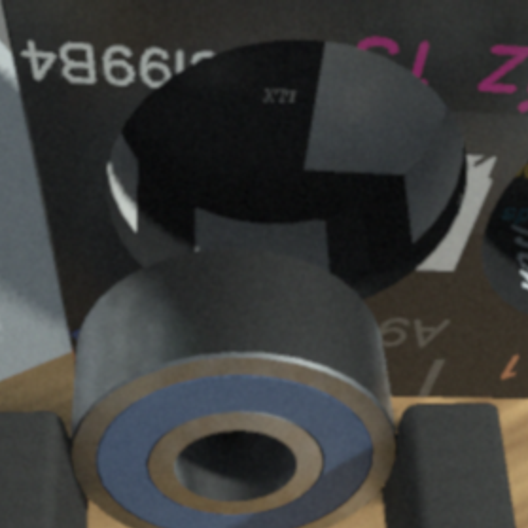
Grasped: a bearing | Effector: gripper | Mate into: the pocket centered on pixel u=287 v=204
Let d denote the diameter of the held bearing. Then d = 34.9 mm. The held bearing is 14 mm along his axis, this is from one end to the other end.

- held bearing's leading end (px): (231, 370)
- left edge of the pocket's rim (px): (109, 210)
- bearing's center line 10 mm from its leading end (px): (234, 440)
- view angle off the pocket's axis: 47°
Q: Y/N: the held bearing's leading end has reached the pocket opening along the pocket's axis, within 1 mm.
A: no
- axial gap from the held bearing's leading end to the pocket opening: 8 mm
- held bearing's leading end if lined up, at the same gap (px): (291, 267)
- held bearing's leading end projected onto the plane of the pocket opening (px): (229, 314)
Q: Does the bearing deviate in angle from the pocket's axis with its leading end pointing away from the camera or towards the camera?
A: away
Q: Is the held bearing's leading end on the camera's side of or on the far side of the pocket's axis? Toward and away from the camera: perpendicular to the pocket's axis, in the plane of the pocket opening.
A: far side
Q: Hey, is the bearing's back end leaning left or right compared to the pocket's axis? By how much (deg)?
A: 1° right
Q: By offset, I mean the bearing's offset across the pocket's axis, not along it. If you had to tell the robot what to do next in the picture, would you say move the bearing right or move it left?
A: I'd say move it right.
